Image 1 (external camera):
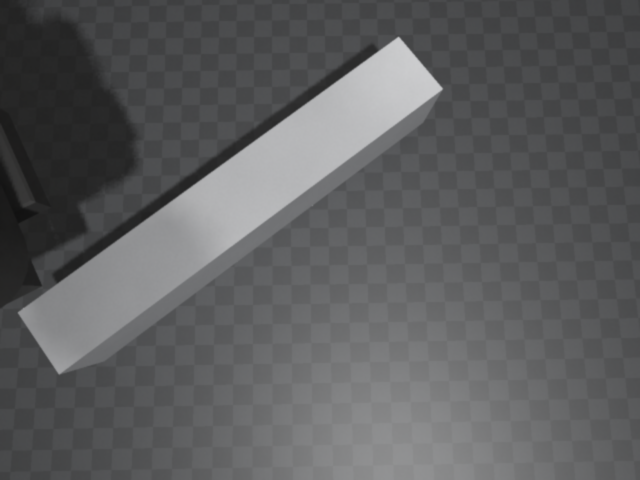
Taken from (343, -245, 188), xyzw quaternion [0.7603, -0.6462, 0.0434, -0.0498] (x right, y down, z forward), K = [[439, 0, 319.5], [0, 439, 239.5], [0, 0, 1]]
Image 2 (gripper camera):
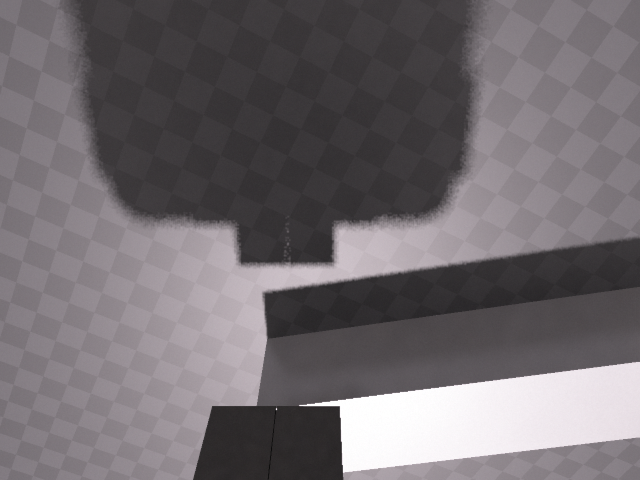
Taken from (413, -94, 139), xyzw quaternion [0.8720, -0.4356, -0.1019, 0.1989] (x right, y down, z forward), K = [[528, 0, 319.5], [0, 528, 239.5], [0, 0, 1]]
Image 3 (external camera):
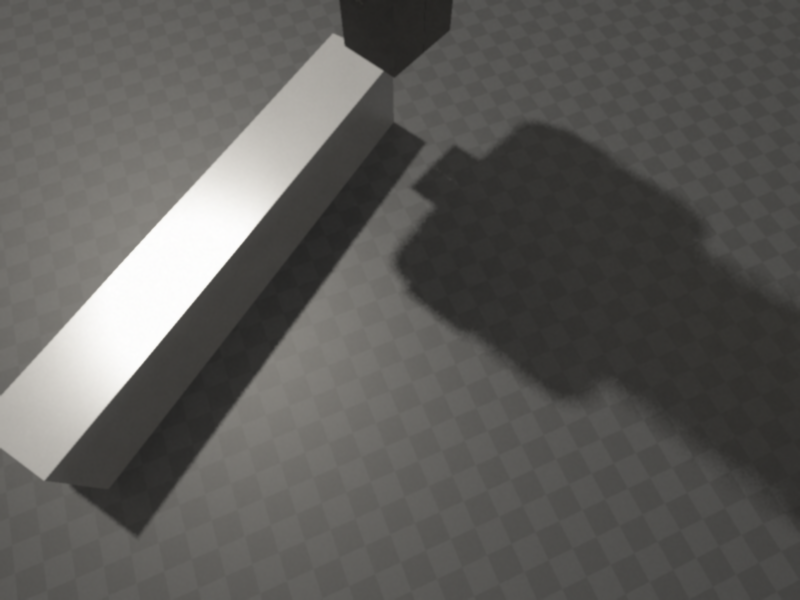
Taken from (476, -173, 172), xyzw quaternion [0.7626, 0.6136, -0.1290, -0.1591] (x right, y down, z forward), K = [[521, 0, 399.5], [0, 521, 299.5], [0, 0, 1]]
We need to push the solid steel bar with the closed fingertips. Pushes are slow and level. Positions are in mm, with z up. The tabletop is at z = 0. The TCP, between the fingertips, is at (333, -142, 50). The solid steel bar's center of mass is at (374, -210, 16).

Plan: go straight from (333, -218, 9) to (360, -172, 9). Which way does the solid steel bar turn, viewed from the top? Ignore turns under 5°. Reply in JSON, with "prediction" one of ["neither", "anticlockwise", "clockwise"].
{"prediction": "clockwise"}
